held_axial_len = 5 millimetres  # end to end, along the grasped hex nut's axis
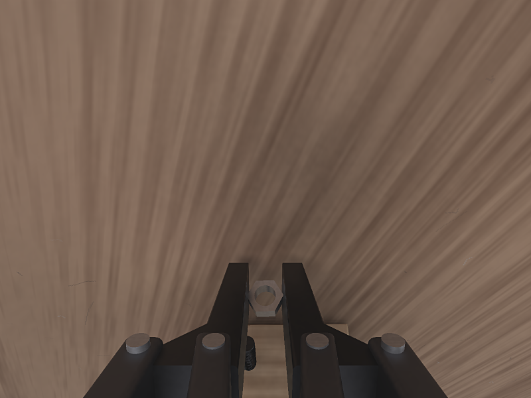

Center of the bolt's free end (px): x=246, y=343
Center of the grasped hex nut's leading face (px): x=266, y=301
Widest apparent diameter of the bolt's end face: 17 px
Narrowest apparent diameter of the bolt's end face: 16 px
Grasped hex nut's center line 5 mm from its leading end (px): x=265, y=295
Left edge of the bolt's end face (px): x=238, y=344
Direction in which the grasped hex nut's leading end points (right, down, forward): [0.06, 0.58, 0.81]

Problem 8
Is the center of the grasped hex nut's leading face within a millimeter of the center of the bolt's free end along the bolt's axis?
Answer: No
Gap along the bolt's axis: 24.2 mm
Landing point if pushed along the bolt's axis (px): x=267, y=338

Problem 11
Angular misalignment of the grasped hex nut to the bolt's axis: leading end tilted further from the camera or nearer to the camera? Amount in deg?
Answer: Further, 11°

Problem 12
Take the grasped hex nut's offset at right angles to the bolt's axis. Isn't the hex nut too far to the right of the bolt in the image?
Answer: Yes

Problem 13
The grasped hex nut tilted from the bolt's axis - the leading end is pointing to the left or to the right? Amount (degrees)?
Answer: Right, 3°
